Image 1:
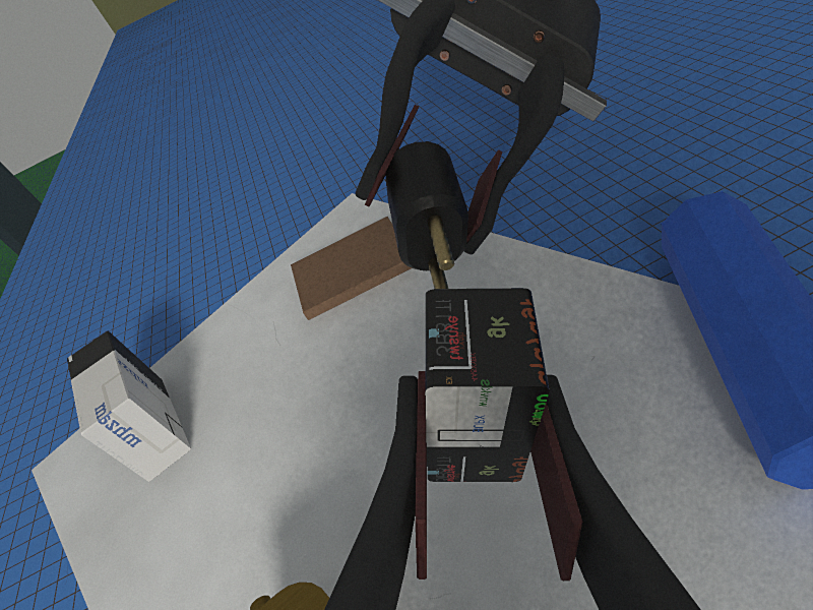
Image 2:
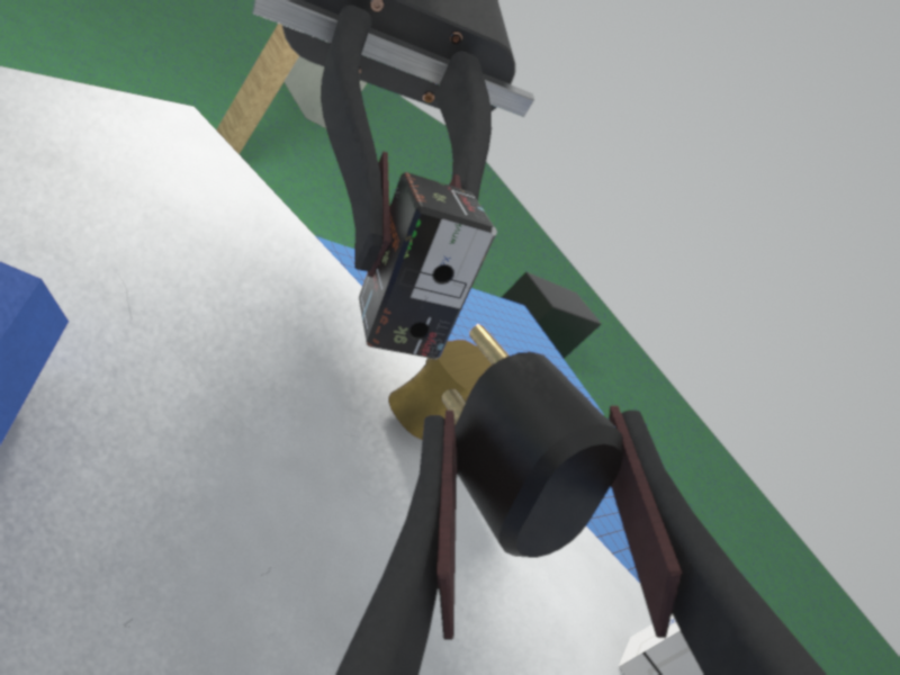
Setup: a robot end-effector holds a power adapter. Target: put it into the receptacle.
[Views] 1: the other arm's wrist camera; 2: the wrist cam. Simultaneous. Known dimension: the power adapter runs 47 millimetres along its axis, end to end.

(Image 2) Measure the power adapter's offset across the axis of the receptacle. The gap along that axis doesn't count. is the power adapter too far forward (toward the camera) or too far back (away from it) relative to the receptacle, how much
too far back, 3.9 mm
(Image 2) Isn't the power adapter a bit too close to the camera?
No
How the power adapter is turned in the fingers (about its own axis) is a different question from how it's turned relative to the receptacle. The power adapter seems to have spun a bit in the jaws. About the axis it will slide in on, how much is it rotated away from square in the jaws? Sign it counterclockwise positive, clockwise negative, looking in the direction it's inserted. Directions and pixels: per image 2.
-26°
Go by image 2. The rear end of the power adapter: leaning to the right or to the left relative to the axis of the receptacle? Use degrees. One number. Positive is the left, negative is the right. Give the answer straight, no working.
-11
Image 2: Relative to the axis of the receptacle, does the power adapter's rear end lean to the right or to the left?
Right
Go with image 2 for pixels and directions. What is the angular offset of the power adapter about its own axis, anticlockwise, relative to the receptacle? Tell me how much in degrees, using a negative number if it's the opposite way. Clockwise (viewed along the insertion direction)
-1
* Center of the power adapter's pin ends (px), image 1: (446, 287)
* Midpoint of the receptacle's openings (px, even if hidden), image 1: (465, 352)
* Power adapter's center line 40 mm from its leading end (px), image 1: (421, 193)
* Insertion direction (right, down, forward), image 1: [-0.02, 0.76, -0.65]
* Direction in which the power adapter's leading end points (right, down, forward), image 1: [0.16, 0.80, -0.58]
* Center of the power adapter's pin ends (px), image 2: (462, 363)
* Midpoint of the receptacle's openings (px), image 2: (431, 303)
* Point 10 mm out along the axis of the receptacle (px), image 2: (438, 323)
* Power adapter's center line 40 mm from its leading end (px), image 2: (548, 476)
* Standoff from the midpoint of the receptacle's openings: 24.2 mm
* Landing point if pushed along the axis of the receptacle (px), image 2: (442, 311)
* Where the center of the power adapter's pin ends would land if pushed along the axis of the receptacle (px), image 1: (449, 356)
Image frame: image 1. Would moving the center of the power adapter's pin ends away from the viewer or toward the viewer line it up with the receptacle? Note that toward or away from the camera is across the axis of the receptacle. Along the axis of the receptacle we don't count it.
Toward
